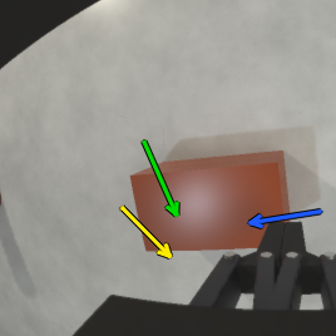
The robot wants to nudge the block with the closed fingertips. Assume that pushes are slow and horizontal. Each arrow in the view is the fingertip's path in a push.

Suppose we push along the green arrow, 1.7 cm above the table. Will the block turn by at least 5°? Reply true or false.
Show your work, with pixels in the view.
The push goes from (144, 141) to (176, 214).
In the view, it goes mostly down.
The center of mass is at (215, 199). Projected to the push's height, it's at (219, 194).
The push's line passes left of the center of mass.
Pushing down, left of the center of mass, turns it counterclockwise.
Answer: true
